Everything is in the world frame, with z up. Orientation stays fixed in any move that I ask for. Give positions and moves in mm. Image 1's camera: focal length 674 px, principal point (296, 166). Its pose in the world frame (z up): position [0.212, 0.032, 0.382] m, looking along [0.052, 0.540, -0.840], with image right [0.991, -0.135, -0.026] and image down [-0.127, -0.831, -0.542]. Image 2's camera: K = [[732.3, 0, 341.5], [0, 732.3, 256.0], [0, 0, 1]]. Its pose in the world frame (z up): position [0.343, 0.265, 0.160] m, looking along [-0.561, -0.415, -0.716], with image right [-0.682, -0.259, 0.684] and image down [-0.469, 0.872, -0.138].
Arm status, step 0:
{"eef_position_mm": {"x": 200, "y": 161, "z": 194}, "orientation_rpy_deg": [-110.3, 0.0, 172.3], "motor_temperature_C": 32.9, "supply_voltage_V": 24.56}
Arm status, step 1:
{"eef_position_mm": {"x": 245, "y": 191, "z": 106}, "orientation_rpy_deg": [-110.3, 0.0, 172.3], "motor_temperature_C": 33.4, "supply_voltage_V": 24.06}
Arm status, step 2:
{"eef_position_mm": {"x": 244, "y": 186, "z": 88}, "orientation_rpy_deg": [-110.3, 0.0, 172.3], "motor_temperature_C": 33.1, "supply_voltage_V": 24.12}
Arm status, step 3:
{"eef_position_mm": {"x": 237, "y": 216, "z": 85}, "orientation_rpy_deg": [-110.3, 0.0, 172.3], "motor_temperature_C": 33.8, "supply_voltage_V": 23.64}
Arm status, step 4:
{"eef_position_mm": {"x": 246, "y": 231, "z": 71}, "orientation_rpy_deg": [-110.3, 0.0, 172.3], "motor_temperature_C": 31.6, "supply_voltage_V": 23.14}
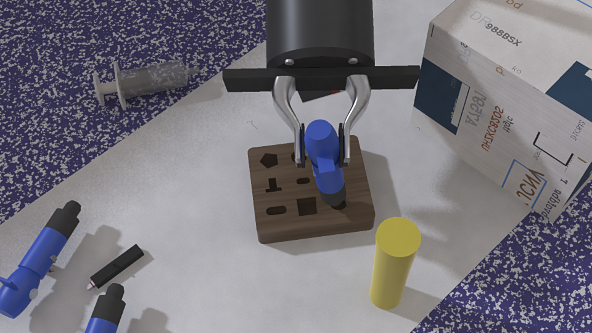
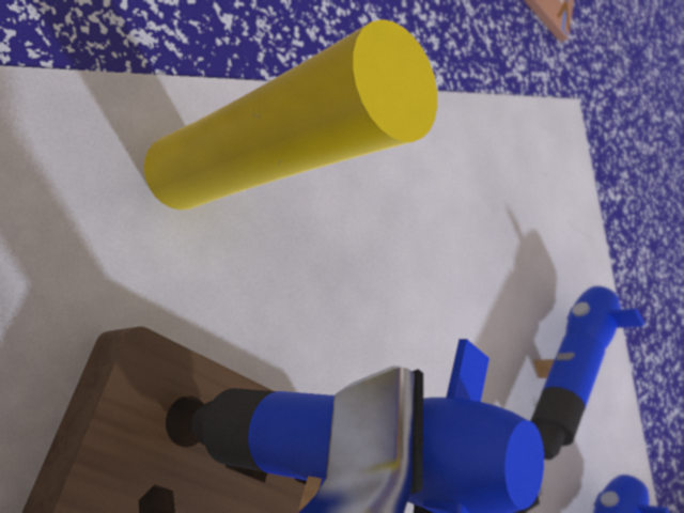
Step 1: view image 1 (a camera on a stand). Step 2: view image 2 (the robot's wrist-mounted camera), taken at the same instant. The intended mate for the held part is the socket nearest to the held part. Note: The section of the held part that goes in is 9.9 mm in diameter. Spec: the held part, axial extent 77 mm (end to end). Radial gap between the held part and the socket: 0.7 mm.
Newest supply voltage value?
23.14 V
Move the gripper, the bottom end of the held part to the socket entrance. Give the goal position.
{"x": 248, "y": 232, "z": 68}
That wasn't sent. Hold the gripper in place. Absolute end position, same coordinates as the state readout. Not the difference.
{"x": 246, "y": 231, "z": 71}
